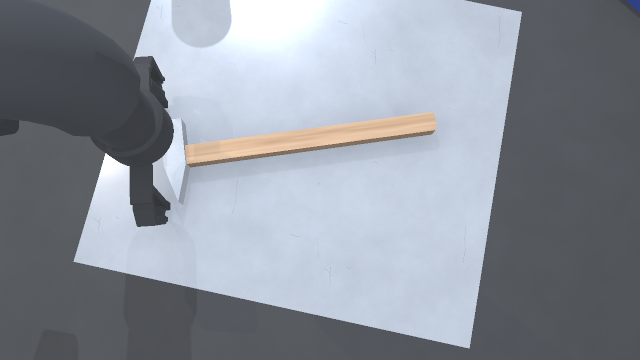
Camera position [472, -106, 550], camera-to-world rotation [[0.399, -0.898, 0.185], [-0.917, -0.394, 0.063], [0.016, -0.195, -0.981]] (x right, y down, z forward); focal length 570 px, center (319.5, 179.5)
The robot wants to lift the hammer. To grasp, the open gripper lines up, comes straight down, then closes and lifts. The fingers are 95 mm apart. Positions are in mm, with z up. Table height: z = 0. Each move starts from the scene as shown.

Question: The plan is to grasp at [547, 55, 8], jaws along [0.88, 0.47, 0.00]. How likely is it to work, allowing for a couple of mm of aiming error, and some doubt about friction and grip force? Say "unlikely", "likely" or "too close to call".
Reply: too close to call

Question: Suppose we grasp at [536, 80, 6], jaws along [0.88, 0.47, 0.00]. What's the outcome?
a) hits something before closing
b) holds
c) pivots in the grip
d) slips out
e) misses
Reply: d

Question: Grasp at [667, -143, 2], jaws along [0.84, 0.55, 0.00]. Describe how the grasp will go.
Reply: It swings in the fingers, since they grip too far from its center of mass.
